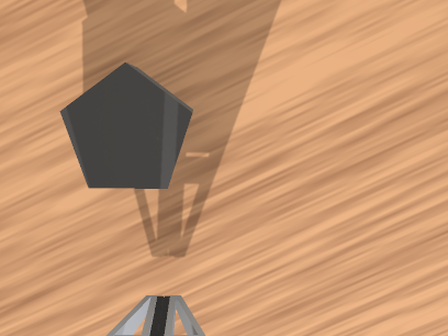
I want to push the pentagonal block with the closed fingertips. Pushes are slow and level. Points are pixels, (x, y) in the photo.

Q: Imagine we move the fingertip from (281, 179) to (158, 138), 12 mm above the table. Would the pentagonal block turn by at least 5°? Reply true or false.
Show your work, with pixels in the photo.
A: In the photo, it goes mostly left.
The center of mass is at (133, 129).
The push's line passes through the center of mass.
Pushing left, through the center of mass, slides it with almost no turn.
Answer: false
